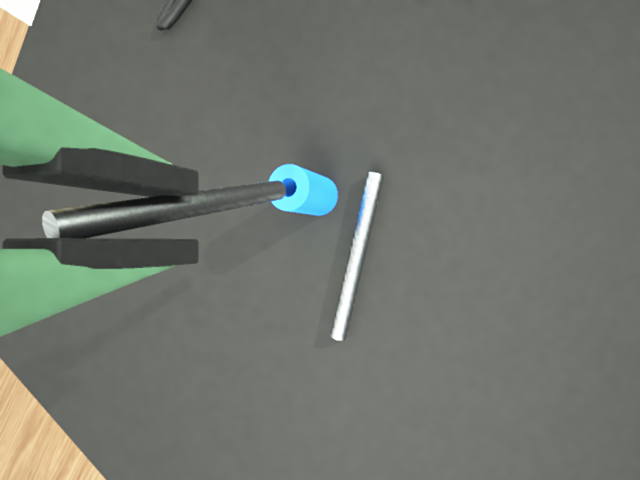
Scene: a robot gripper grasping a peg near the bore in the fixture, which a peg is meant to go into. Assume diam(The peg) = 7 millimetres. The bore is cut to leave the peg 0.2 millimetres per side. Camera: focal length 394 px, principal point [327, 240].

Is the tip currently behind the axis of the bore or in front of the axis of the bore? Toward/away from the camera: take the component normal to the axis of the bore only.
in front

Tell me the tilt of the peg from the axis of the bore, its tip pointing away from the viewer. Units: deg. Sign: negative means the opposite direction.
-8.3

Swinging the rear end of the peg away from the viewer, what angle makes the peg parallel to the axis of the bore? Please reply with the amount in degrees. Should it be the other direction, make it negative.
-8.3

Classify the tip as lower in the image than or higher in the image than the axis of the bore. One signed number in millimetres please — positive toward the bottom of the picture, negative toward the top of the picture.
1.8

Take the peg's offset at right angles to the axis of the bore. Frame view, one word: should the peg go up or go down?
up

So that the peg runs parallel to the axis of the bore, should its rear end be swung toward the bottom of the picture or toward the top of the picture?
up

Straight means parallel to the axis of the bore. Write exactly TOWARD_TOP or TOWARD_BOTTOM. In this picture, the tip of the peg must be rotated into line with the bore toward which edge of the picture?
TOWARD_BOTTOM

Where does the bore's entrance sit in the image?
[288, 187]

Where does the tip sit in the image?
[278, 190]

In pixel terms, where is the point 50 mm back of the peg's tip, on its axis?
[148, 211]

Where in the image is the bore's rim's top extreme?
[290, 178]

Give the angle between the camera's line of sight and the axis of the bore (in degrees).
28.2°

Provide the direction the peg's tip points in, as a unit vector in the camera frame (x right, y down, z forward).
[0.54, -0.21, 0.81]

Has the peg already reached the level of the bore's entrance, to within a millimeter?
no

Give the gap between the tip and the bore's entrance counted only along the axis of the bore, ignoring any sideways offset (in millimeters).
11.0 mm

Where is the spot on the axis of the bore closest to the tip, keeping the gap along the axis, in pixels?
[273, 183]

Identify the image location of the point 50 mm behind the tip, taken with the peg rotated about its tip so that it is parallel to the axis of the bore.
[174, 164]

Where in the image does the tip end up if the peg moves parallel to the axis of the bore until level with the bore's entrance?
[292, 193]
